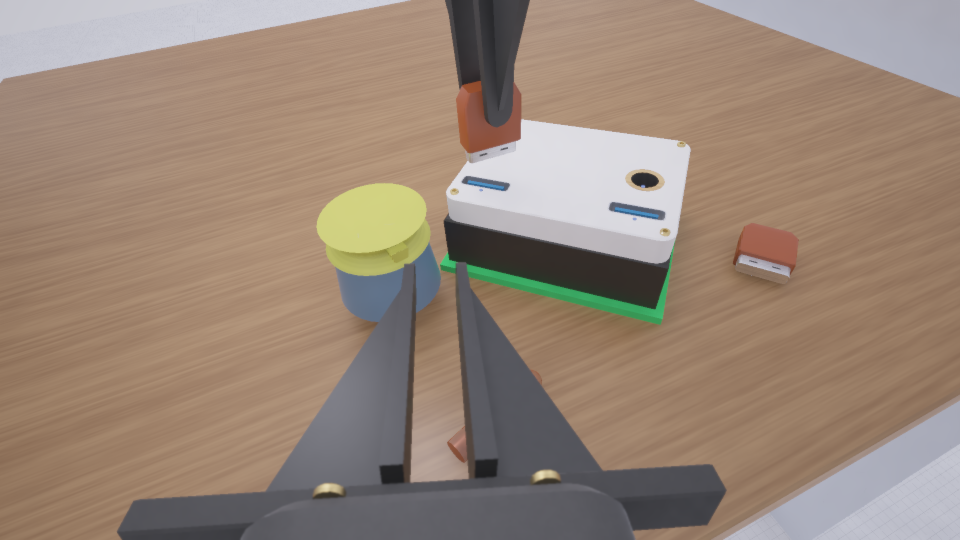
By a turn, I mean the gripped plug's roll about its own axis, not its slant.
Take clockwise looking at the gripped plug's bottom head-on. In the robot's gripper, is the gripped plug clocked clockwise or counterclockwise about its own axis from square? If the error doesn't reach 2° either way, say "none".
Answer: counterclockwise
